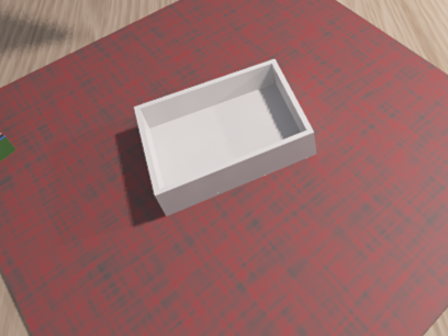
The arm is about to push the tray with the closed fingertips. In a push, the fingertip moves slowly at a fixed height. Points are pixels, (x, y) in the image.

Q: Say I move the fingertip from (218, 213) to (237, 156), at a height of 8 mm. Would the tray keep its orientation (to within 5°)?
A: No
